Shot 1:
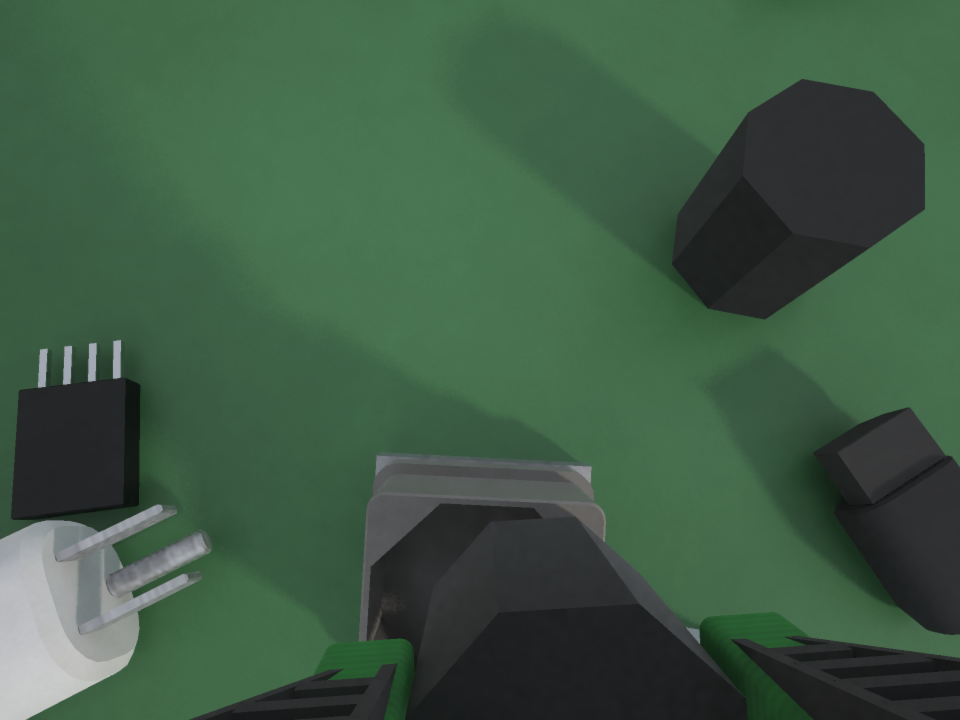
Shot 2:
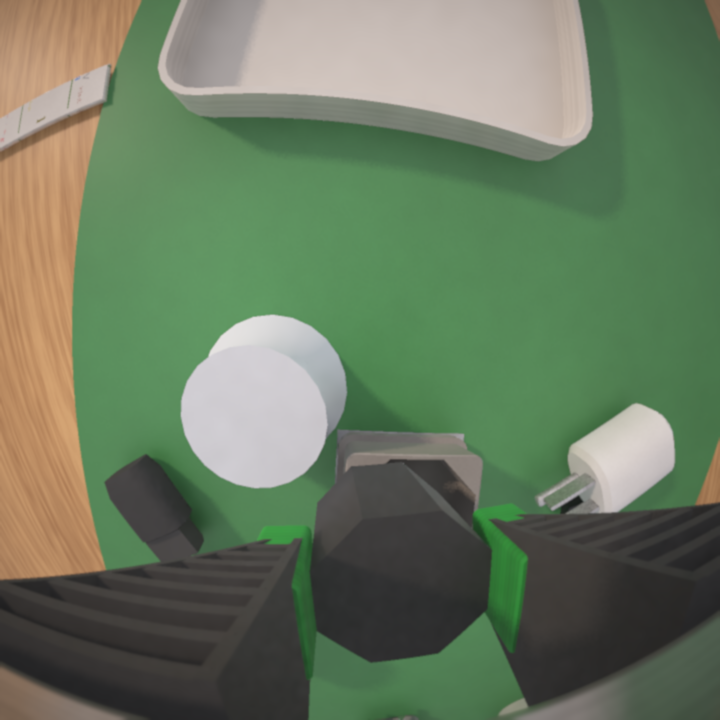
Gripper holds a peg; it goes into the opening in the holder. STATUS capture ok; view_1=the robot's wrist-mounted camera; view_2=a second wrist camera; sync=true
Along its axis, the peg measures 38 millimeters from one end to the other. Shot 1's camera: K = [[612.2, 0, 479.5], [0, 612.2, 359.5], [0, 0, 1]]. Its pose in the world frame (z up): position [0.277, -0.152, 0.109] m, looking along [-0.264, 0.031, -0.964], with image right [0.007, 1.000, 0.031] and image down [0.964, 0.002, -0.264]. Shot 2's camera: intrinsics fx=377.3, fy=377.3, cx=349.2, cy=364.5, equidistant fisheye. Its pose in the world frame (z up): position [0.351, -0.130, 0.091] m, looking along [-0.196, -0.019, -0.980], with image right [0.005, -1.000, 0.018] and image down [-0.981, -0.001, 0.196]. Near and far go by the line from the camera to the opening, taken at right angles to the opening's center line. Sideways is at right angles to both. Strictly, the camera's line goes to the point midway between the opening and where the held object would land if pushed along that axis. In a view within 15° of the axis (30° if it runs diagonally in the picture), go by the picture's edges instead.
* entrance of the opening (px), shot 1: [481, 619]
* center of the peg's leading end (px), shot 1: [539, 623]
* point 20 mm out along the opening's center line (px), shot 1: [484, 682]
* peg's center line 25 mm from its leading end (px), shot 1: [561, 710]
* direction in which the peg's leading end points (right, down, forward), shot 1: [0.00, 0.04, 1.00]
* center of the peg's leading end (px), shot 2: [379, 521]
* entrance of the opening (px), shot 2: [412, 521]
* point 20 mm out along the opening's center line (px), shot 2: [429, 552]
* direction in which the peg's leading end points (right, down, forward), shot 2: [-0.05, 0.03, 1.00]
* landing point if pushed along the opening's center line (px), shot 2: [379, 520]
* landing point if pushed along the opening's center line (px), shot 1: [539, 622]
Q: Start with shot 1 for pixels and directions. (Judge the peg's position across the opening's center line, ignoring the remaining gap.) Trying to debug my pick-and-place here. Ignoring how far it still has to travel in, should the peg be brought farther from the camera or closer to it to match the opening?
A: Closer
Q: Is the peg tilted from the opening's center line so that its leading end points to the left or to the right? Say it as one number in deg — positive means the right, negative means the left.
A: +1
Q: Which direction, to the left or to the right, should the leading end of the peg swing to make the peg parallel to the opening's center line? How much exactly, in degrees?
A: left, 1°
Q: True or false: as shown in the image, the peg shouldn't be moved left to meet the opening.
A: False
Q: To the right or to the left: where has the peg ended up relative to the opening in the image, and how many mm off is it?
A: To the right, 8.8 mm
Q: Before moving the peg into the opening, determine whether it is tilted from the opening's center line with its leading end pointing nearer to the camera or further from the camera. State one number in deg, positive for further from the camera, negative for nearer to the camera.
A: 0
